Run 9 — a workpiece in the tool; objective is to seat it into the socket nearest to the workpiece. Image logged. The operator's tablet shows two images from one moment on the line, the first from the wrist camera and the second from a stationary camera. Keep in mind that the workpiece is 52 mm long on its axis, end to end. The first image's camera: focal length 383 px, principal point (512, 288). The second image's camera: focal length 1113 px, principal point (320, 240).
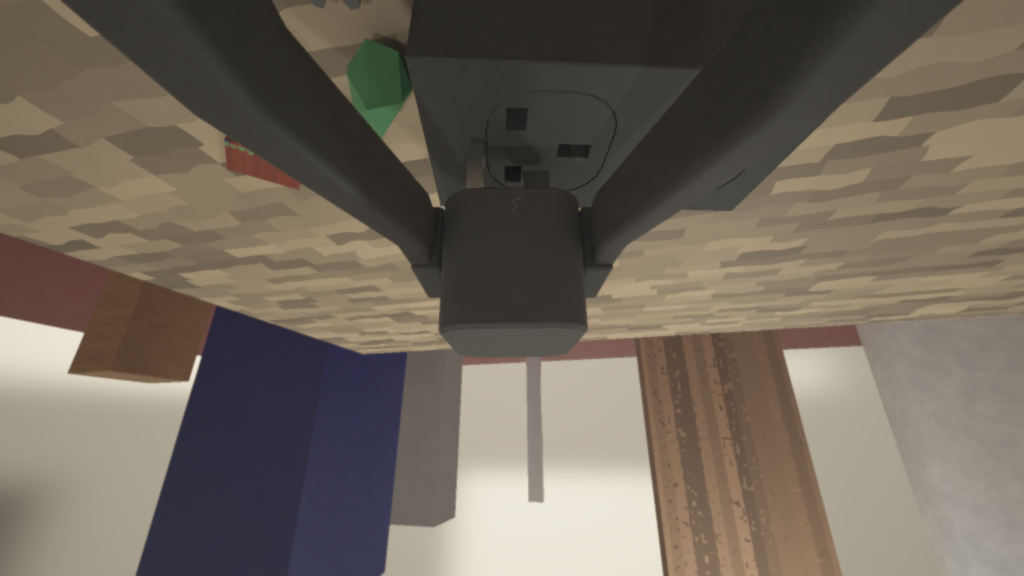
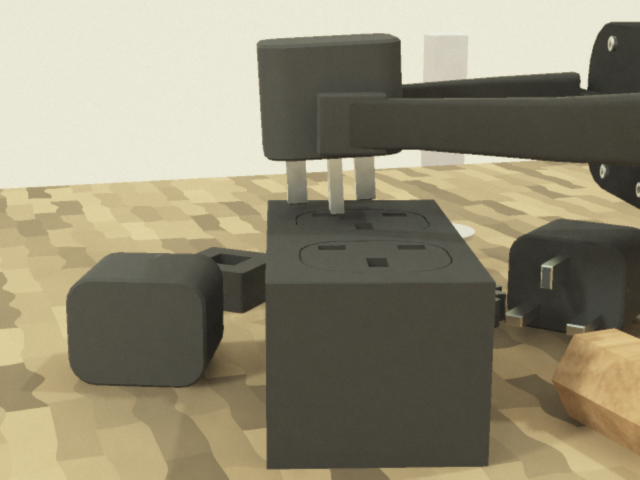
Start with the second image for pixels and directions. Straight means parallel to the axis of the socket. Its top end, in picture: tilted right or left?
left
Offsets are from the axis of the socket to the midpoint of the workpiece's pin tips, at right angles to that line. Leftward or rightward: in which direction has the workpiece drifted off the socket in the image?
Leftward
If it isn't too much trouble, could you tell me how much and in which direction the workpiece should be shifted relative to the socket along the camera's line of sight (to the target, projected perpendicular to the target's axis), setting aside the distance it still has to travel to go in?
10 mm toward the camera
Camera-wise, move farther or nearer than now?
Nearer
